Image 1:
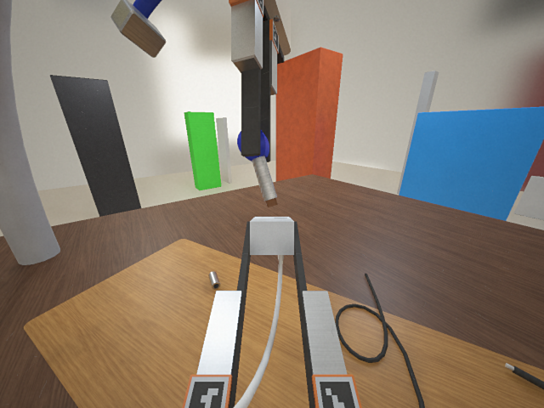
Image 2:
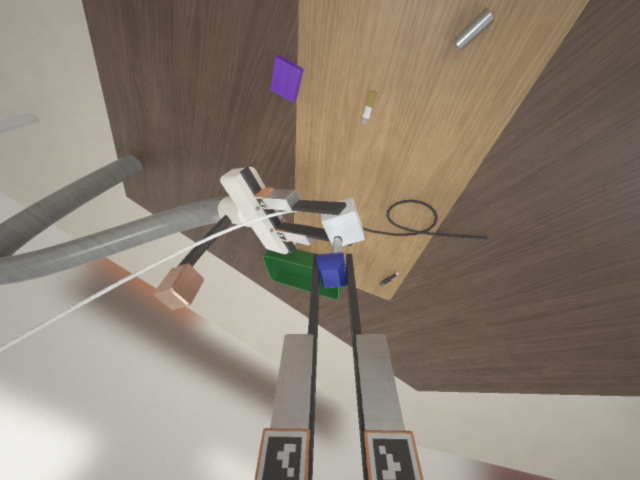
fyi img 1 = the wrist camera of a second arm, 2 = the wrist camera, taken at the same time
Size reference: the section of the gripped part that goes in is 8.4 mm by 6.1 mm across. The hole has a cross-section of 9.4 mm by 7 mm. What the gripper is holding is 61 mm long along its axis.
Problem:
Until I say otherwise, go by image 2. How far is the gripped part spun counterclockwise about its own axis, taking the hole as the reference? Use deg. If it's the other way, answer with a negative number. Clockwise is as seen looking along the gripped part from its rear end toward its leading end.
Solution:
-10

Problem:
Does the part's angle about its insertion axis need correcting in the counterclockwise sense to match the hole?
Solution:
Yes.

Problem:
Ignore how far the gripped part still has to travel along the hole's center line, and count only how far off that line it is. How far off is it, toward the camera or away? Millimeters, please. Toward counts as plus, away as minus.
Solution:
+6.5 mm

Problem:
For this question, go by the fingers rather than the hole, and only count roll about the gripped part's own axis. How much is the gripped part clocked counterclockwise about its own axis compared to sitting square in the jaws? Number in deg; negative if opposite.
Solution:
7

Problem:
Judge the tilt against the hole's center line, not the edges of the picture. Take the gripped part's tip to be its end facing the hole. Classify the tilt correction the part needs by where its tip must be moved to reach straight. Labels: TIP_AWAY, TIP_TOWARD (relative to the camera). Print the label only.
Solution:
TIP_TOWARD

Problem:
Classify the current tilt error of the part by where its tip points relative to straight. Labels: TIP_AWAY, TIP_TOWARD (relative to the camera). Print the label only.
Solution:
TIP_AWAY

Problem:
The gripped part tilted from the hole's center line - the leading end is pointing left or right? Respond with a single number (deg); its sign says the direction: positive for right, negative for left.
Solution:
5

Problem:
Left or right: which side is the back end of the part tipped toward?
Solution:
Left
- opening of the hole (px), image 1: x=280, y=218
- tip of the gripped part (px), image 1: x=272, y=206
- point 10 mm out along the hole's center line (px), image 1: x=280, y=205
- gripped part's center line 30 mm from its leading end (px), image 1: x=261, y=169
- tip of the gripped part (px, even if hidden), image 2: x=338, y=240
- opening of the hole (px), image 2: x=338, y=240
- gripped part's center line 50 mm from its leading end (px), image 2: x=332, y=269
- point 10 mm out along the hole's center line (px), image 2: x=338, y=247
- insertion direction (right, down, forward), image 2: [0.03, -0.62, 0.79]
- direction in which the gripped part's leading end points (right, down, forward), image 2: [0.14, -0.38, 0.91]
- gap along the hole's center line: 9.3 mm
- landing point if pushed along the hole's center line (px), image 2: x=337, y=234
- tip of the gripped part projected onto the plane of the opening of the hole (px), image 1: x=272, y=218
